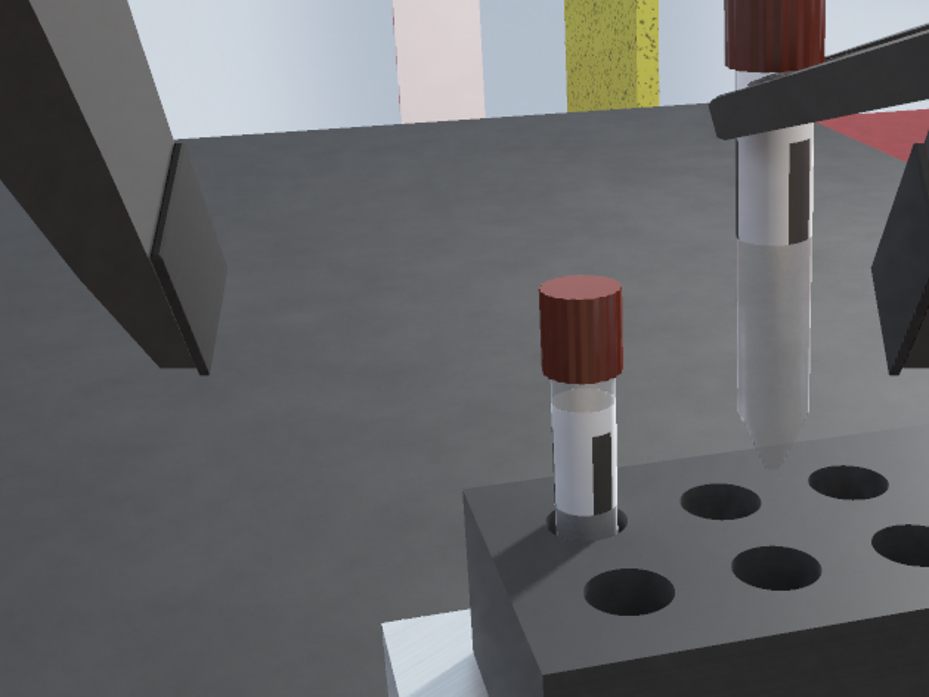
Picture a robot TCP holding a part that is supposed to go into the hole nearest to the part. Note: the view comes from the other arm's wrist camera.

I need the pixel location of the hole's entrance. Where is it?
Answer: [776, 567]

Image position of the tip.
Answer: [773, 465]

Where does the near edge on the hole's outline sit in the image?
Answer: [775, 590]

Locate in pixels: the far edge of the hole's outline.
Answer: [776, 546]

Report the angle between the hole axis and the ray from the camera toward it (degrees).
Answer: 60°

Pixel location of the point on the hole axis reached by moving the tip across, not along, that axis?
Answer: [779, 466]

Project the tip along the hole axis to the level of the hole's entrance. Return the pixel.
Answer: [769, 566]

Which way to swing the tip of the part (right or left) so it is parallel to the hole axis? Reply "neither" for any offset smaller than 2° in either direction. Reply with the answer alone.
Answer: neither

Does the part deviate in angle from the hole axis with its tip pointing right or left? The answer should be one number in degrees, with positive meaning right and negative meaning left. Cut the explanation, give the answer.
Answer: 1

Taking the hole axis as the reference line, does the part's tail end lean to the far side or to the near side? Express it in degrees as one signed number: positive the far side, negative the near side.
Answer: -3

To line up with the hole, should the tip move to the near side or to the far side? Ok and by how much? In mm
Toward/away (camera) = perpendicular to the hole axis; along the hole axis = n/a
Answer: near side, 0.2 mm
